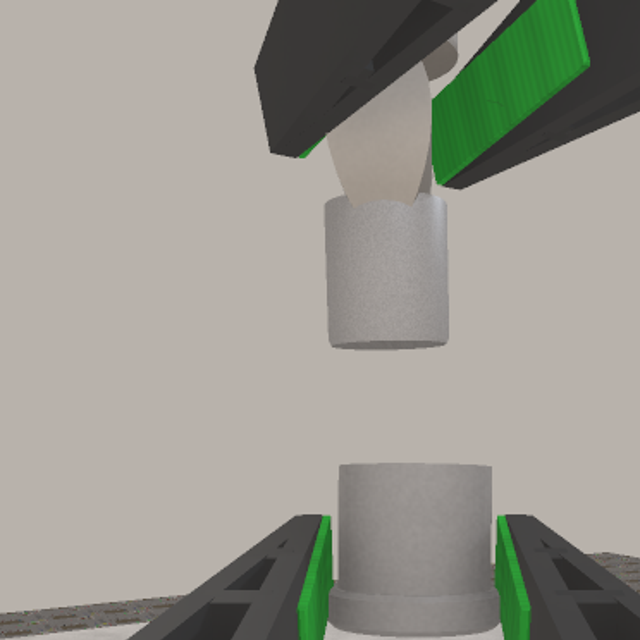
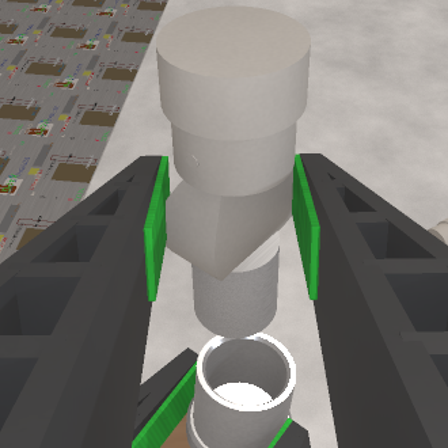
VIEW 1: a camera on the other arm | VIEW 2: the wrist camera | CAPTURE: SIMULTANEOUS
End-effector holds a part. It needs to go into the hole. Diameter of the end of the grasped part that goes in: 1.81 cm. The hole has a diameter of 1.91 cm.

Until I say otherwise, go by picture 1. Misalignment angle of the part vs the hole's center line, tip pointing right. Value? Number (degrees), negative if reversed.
1.9
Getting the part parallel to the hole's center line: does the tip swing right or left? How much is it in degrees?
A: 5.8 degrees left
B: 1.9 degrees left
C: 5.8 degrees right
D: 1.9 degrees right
B
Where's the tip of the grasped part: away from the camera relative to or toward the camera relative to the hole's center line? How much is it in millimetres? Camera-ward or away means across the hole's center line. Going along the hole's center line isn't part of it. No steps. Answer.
toward, 1 mm
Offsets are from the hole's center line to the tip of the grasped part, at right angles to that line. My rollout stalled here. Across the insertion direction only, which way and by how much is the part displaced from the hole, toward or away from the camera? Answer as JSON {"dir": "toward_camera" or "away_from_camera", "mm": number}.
{"dir": "toward_camera", "mm": 1}
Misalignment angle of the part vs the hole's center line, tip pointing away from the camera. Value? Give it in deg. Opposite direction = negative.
5.6
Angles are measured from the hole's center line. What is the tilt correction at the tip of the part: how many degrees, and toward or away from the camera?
5.6° toward the camera
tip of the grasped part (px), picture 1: [389, 345]
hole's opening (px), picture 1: [415, 466]
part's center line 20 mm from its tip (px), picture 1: [385, 208]
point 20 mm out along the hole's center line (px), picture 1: [416, 334]
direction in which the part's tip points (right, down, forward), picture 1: [0.02, 0.99, 0.10]
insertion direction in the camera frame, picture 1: [-0.01, 1.00, 0.00]
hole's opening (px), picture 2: [246, 368]
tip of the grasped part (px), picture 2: [235, 306]
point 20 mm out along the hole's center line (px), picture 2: [254, 306]
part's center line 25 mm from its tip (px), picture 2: [234, 221]
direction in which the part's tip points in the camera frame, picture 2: [0.02, 0.80, 0.60]
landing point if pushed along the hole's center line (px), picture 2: [229, 361]
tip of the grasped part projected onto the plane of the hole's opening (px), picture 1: [388, 466]
